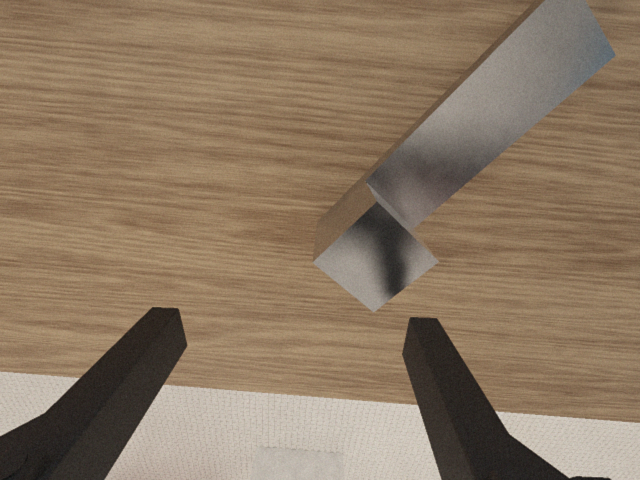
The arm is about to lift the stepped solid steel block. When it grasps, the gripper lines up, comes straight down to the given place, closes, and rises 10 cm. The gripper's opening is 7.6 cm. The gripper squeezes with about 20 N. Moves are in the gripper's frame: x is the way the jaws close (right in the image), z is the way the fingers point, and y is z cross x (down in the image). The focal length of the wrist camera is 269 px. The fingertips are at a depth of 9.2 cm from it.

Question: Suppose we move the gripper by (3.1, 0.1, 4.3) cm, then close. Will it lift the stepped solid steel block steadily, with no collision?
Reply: No.

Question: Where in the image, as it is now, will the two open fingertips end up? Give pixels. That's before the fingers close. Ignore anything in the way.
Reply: (289, 269) and (446, 274)

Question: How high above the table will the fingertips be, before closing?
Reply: 1.6 cm

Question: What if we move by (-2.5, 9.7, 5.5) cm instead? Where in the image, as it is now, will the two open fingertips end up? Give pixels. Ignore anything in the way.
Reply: (212, 379) and (324, 384)

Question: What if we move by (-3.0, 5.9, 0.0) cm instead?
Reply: (140, 430) and (314, 437)
